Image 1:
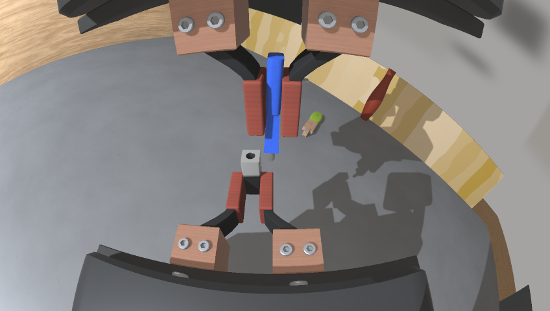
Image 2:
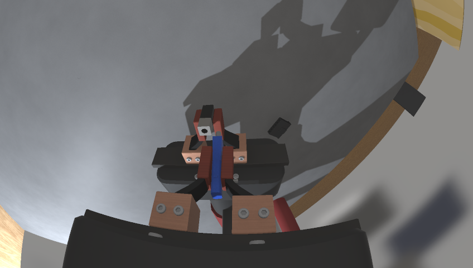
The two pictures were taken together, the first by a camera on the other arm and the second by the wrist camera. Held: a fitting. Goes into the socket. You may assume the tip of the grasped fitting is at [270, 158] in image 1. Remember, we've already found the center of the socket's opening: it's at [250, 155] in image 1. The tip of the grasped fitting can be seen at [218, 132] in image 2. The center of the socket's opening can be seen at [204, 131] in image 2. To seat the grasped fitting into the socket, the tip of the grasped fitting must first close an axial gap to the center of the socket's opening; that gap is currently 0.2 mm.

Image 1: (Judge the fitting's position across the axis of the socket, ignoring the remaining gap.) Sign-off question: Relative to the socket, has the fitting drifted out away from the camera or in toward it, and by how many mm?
In toward the camera, 2.7 mm
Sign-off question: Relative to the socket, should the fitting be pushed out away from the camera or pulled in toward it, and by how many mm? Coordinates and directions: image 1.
Out away from the camera, 2.7 mm
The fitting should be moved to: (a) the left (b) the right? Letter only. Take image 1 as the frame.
a
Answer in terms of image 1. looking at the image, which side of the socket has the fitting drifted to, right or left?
right
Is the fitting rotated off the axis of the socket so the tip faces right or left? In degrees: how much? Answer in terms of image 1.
left, 3°
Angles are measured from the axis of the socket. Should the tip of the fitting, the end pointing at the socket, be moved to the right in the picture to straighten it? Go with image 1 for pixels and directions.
Yes
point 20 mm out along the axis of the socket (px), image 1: [246, 116]
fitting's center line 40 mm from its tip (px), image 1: [275, 65]
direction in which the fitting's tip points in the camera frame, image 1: [-0.05, 0.72, 0.69]
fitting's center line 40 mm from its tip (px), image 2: [216, 190]
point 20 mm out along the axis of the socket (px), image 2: [199, 155]
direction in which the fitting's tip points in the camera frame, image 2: [-0.05, -0.71, 0.70]
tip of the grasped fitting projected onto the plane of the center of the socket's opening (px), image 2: [218, 132]
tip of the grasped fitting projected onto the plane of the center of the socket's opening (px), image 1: [270, 158]
